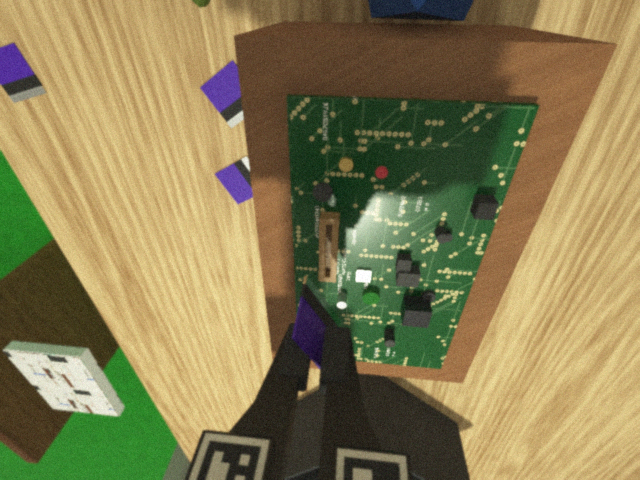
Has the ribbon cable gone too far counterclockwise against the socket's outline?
Yes
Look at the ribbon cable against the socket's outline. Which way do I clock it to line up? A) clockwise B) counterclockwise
A
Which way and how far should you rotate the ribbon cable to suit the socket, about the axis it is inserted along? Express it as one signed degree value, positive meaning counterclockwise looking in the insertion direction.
-30°
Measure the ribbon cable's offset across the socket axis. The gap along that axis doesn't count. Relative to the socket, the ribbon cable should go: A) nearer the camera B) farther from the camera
A
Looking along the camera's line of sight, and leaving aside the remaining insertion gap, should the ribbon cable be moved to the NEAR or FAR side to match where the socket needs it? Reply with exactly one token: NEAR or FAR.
NEAR
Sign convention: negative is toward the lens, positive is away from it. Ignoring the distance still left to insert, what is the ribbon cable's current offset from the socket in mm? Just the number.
6.8
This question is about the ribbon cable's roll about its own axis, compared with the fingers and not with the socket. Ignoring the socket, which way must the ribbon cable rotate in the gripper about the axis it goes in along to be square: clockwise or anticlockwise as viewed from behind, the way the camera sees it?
clockwise
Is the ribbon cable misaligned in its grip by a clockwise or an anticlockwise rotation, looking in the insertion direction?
Anticlockwise
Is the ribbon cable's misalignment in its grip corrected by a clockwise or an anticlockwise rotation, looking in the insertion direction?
Clockwise
